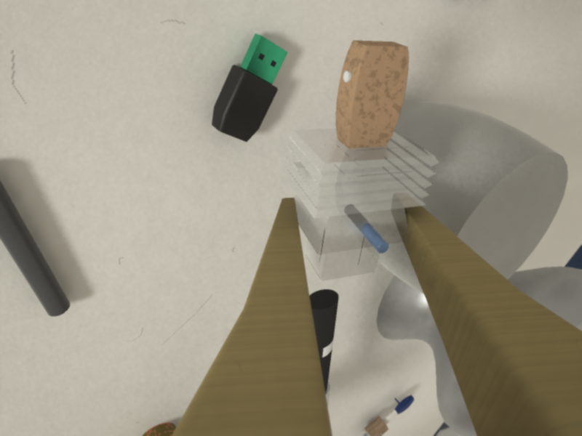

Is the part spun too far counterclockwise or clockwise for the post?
Clockwise

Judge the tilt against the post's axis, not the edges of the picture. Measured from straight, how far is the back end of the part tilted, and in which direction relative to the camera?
3°, away from the camera

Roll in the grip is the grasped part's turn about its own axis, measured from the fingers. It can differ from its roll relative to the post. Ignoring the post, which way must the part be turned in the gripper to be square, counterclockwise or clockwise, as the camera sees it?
It must be turned clockwise in the gripper.

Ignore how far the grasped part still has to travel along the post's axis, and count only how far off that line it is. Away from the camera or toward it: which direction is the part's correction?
Toward the camera.

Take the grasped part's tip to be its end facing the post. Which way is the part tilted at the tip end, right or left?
Left

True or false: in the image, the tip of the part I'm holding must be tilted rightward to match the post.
True

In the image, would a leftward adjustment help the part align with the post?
Yes
